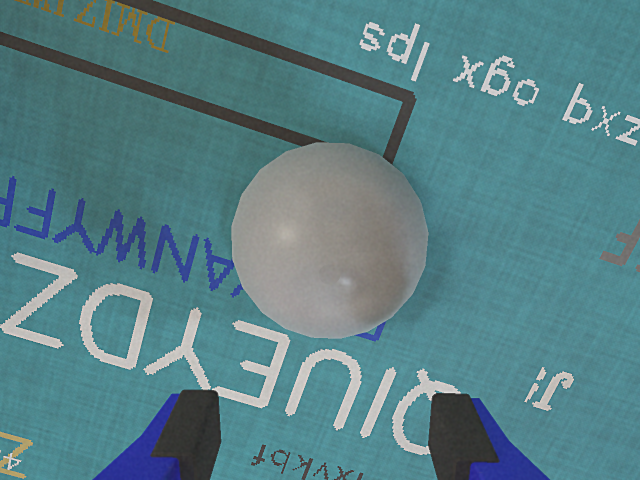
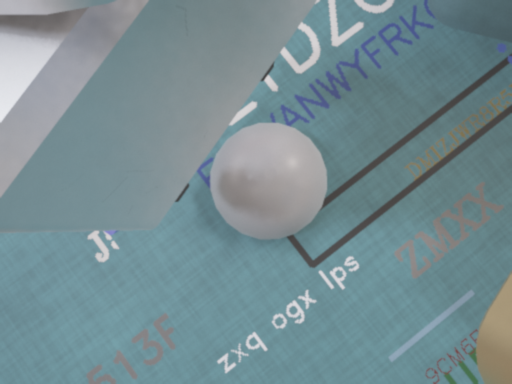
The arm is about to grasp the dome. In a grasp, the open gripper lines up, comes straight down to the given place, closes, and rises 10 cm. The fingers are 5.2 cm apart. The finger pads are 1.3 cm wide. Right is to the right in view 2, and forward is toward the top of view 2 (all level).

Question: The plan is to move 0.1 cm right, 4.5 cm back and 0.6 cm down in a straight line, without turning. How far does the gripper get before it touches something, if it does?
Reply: All the way
